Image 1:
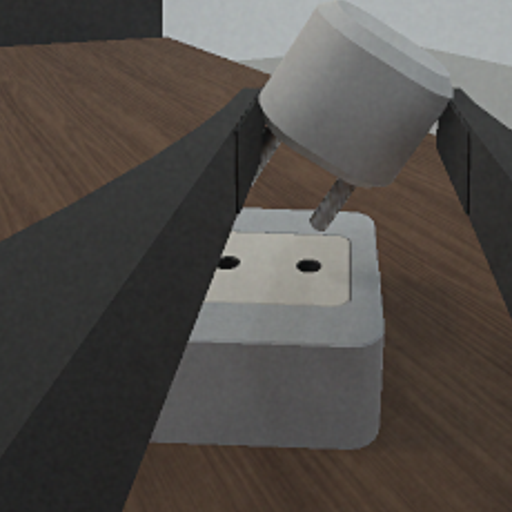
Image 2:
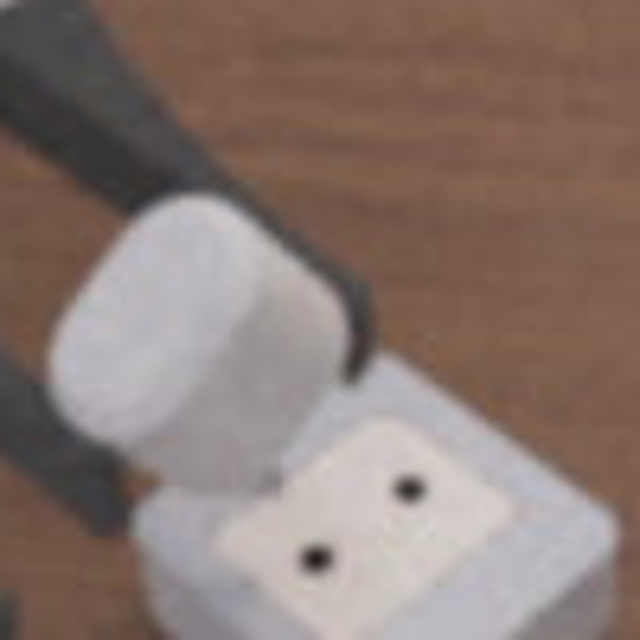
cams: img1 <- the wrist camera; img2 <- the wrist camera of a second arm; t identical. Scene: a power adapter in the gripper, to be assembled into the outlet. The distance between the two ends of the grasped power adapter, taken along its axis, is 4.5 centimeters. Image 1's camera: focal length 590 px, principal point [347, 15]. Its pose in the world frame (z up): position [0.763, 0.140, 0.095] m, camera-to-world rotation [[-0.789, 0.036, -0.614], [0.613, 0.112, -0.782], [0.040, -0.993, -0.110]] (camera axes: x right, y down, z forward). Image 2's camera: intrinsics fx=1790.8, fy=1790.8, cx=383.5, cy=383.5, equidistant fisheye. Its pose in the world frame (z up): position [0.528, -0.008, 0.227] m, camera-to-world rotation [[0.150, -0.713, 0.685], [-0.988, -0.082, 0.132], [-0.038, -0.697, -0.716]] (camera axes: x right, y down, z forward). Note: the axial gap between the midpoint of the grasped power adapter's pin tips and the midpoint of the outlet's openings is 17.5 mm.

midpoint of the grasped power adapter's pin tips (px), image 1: [279, 203]
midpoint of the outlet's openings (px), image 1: [268, 264]
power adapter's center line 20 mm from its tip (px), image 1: [329, 131]
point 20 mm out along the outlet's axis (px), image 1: [270, 181]
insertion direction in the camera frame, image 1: [-0.04, 0.99, 0.11]
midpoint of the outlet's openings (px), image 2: [364, 523]
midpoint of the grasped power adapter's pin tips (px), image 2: [313, 433]
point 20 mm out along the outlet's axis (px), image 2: [357, 433]
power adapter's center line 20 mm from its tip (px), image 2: [241, 381]
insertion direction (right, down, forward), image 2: [0.04, 0.70, 0.72]
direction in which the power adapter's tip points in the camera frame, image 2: [0.45, 0.37, 0.81]
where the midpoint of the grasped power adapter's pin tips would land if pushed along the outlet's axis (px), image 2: [321, 512]
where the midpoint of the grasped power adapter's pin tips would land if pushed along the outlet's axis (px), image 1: [277, 279]
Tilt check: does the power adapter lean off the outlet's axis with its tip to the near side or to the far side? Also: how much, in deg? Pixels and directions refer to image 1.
far side, 9 deg
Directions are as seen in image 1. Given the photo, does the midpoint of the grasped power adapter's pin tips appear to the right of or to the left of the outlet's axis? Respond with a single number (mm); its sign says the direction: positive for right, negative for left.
2.3
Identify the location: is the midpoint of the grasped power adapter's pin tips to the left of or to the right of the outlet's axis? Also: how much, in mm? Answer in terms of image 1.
right, 2.3 mm
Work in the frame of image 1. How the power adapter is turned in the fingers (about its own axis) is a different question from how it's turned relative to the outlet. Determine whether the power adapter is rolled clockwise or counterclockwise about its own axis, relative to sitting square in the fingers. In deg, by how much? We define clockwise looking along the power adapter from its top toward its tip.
clockwise, 2 deg
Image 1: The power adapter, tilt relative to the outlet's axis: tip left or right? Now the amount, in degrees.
left, 30 deg
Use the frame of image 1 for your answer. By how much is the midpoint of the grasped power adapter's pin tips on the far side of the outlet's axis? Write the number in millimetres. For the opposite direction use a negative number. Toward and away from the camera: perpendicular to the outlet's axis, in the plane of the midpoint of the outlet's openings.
-6.5
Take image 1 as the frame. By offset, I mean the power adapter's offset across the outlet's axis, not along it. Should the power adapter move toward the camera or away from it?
away
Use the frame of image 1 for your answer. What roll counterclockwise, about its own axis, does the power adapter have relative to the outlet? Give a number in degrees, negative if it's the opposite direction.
0
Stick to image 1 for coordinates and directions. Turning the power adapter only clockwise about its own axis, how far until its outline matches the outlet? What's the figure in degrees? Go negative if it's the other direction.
0
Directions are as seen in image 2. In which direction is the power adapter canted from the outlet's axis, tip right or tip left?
right
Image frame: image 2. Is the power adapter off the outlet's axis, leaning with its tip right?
yes
